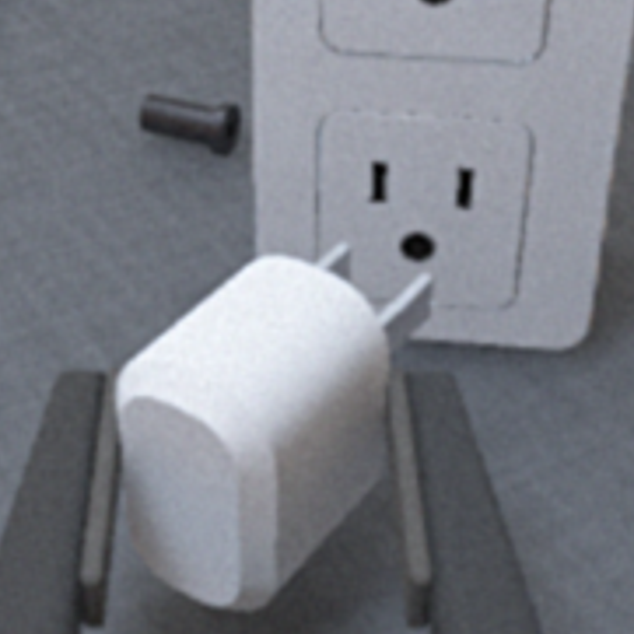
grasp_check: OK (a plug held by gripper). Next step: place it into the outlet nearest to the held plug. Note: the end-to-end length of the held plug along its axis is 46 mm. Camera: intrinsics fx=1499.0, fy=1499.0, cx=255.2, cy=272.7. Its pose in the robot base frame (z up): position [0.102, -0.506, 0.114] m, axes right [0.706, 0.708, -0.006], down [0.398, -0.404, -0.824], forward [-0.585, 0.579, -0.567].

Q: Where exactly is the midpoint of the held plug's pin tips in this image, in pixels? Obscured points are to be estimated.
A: [385, 308]
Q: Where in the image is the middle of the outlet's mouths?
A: [419, 214]
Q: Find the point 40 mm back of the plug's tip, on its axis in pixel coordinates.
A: [211, 473]
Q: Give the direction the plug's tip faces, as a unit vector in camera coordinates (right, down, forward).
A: [0.57, -0.47, 0.67]
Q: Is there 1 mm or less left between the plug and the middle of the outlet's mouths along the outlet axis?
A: no
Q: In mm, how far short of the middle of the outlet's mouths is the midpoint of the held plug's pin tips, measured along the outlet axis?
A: 27 mm
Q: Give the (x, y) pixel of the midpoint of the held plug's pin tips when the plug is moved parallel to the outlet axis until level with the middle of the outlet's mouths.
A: [397, 204]
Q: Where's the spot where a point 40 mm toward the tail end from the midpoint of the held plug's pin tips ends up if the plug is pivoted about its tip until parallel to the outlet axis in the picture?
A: [360, 511]
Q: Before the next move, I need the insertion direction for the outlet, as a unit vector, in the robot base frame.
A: [-0.60, 0.80, 0.00]
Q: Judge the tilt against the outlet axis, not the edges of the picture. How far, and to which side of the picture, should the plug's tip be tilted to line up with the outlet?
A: 26.8° to the left
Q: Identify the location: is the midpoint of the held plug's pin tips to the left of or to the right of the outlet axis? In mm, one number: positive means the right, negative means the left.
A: -3
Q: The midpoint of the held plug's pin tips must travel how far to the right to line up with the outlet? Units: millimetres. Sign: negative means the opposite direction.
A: 3
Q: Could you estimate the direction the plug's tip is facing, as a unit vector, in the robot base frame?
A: [-0.18, 0.98, 0.01]
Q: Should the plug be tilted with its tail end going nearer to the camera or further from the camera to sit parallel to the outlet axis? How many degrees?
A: nearer, 1.7°
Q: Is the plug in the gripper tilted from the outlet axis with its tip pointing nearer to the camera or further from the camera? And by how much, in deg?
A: nearer, 1.7°
